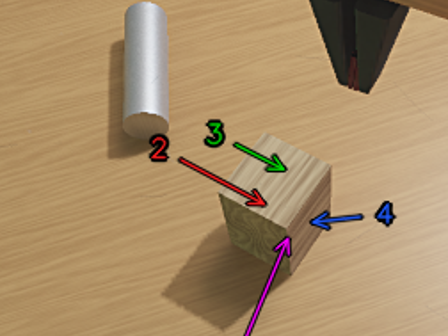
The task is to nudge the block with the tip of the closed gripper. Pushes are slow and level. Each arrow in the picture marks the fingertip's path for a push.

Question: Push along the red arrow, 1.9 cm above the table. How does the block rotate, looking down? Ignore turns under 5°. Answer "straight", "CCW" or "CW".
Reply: straight

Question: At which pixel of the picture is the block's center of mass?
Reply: (278, 206)

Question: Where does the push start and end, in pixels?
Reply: From (180, 159) to (263, 203)
